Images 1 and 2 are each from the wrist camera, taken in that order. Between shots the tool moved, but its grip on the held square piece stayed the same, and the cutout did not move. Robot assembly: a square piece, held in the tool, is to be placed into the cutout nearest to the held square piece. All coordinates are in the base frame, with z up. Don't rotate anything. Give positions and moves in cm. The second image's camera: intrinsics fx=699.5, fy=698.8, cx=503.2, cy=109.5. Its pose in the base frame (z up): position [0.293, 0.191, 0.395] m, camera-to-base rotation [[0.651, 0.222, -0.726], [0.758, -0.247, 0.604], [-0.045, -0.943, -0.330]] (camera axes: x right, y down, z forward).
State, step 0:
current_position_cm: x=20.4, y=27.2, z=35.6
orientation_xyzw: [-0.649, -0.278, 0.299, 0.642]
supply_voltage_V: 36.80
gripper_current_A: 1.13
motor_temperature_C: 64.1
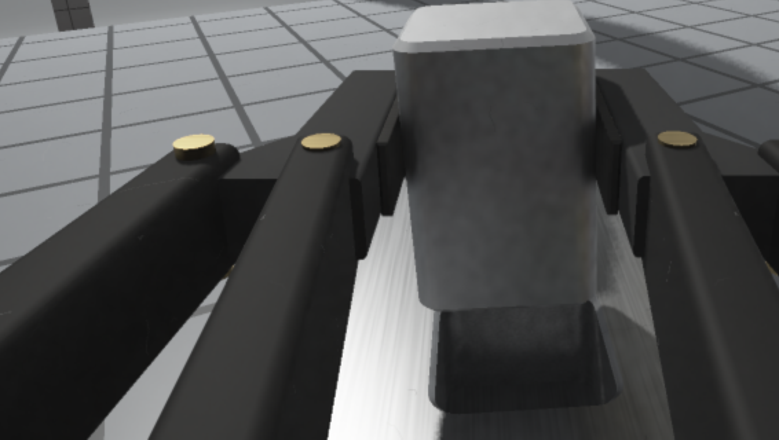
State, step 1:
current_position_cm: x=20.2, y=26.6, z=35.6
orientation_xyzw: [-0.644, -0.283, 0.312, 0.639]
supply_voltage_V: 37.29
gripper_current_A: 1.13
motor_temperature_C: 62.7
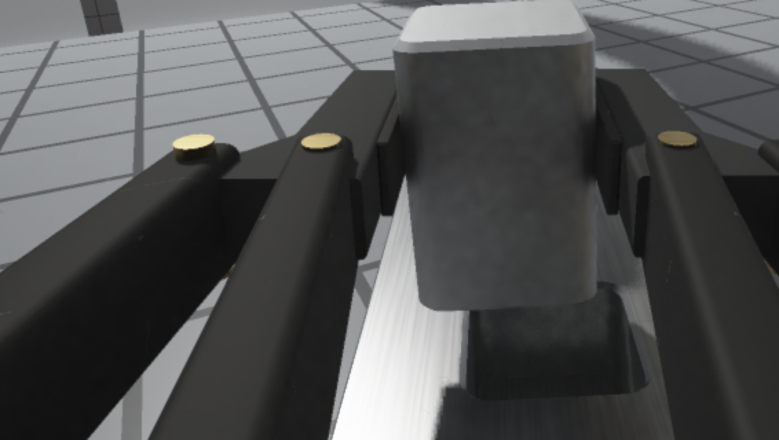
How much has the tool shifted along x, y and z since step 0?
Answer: x=-0.2, y=-0.6, z=0.0

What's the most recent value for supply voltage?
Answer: 37.29 V
